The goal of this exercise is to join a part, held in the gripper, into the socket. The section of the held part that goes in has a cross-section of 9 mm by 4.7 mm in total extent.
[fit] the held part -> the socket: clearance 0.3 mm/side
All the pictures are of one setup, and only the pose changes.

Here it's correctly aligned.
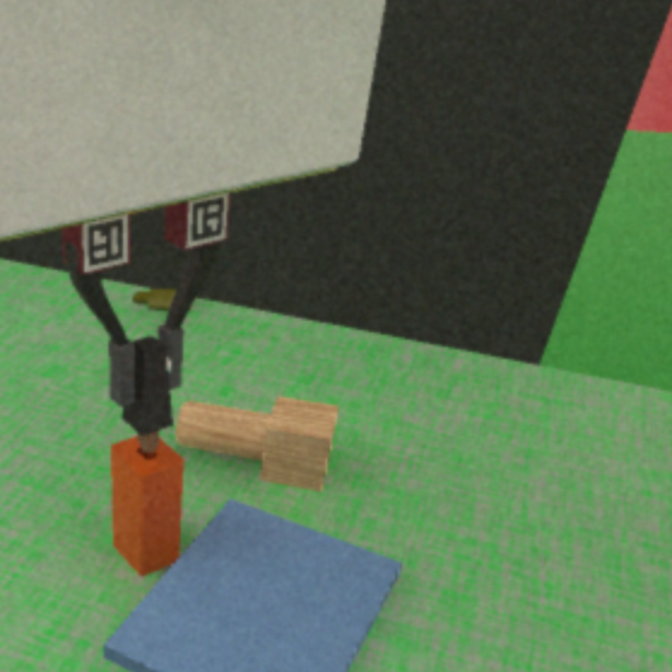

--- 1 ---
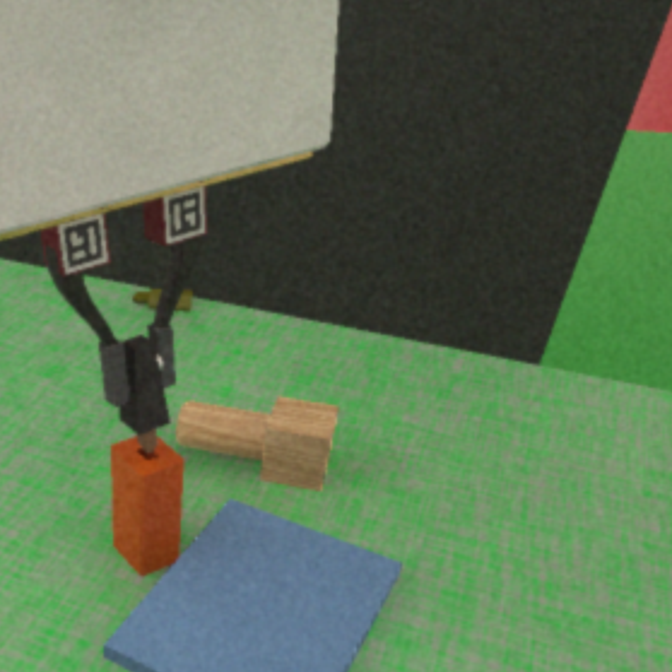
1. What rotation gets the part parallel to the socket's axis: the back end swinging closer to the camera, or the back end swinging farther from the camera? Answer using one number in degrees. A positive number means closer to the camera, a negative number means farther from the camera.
+2

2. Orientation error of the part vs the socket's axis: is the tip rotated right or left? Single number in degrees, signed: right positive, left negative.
+5

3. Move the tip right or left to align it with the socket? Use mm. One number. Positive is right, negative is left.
0
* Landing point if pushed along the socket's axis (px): (147, 450)
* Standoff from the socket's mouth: 0 mm

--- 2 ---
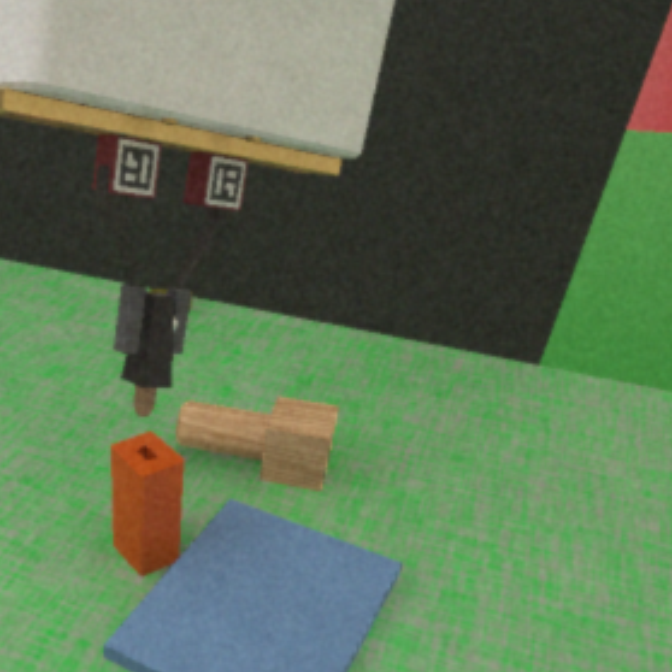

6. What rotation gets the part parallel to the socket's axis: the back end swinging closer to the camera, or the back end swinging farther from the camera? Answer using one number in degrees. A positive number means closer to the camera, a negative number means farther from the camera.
+18

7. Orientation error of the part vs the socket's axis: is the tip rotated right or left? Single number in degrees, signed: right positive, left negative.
-7

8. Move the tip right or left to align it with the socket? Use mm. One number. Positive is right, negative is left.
+2
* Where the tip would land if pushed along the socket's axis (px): (141, 442)
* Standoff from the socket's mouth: 12 mm

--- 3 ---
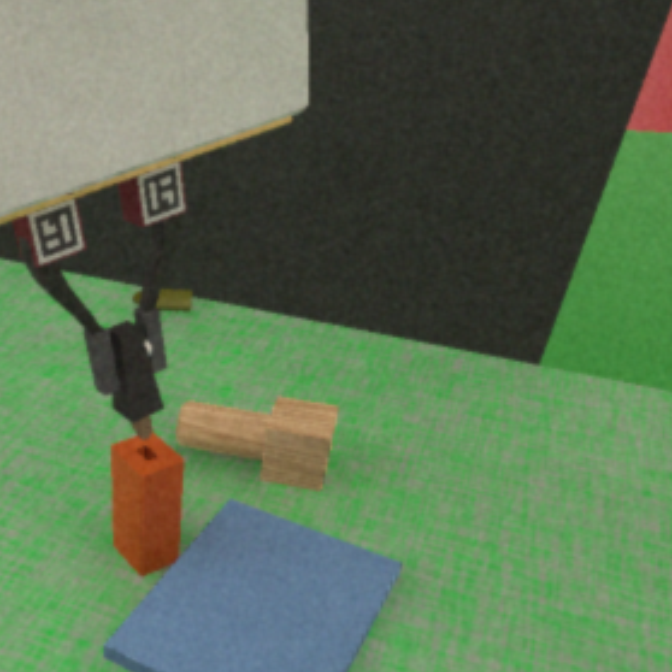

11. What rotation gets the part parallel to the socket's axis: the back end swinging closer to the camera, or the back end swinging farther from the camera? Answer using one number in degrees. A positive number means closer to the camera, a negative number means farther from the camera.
0

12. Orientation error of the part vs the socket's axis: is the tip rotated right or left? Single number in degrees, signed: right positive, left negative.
+9

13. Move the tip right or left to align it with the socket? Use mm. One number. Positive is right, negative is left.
+1
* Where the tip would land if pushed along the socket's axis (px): (143, 454)
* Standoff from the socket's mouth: 8 mm

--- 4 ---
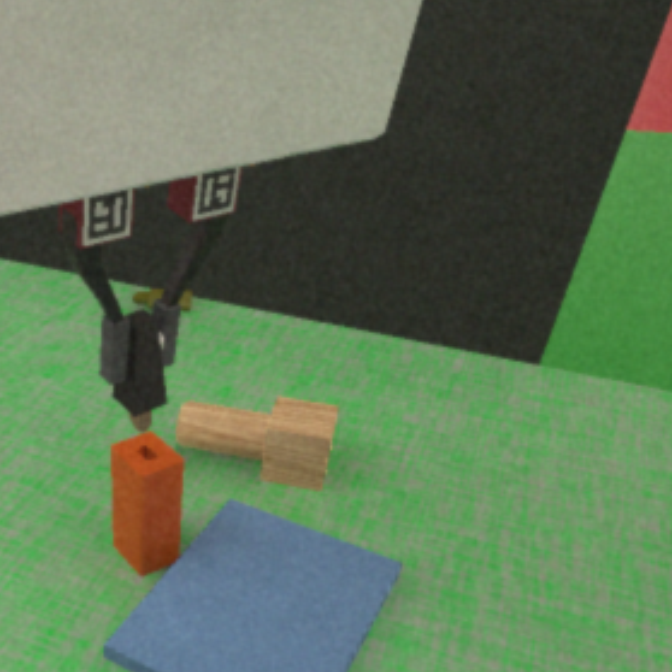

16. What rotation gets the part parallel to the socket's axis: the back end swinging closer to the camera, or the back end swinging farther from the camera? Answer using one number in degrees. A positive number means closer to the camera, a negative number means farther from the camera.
-5

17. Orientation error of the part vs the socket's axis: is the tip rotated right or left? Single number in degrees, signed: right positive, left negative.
0

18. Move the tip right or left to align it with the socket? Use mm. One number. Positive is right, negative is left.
+3
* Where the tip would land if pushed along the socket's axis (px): (139, 466)
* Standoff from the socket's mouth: 17 mm

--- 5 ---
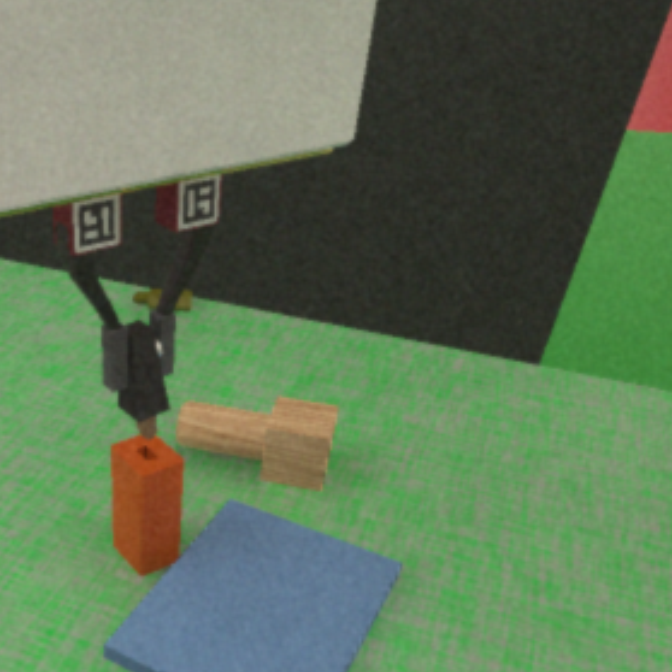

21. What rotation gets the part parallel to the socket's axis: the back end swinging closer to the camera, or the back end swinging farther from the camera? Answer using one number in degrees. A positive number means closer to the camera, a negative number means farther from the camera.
0

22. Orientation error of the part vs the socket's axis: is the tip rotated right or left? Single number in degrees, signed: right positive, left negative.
+6

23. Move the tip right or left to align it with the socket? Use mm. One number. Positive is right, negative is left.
0
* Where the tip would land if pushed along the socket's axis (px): (146, 452)
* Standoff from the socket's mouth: 7 mm

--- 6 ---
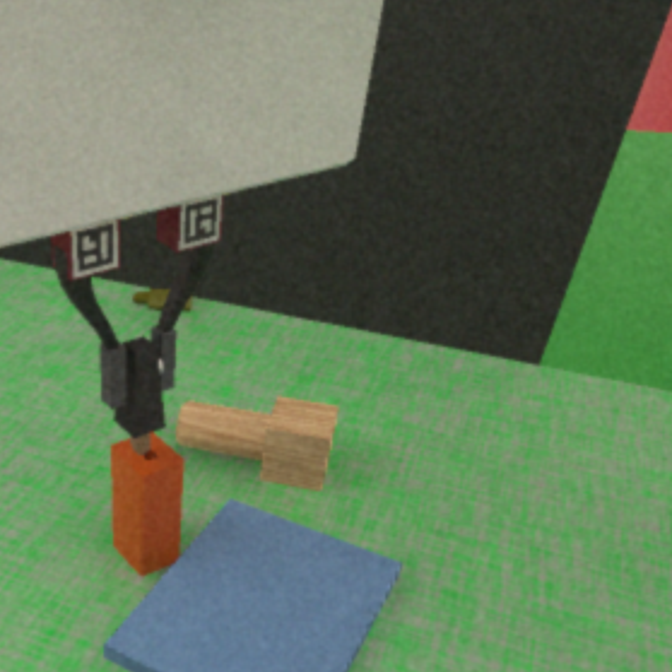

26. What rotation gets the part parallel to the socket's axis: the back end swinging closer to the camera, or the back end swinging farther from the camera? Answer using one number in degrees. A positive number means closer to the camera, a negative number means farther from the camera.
0

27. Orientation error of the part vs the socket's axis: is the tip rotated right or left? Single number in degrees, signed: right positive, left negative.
0

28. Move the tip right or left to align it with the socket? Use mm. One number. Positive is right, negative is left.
+3
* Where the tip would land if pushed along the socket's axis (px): (139, 457)
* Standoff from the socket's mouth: 3 mm

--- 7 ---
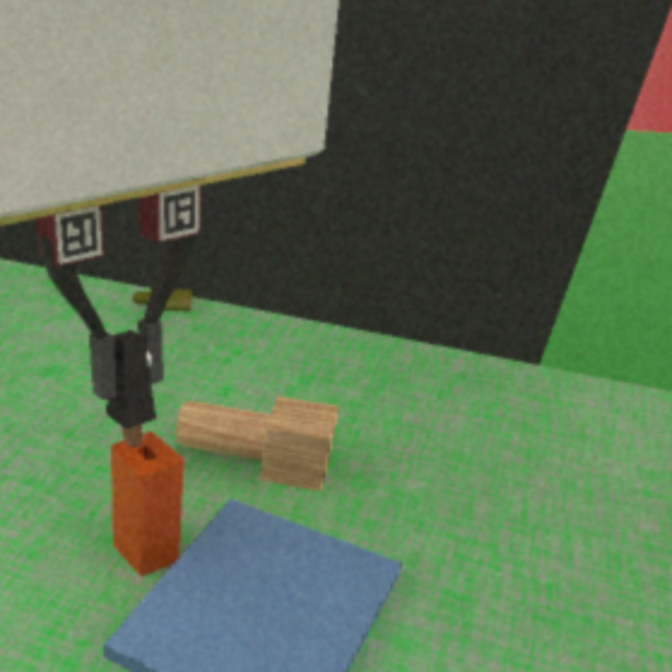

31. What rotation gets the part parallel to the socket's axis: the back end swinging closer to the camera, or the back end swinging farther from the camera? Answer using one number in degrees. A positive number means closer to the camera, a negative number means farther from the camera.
+3

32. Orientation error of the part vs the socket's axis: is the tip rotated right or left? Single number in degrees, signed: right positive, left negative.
+2

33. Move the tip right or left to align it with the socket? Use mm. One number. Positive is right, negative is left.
+6
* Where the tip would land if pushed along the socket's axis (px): (132, 445)
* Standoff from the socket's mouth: 0 mm
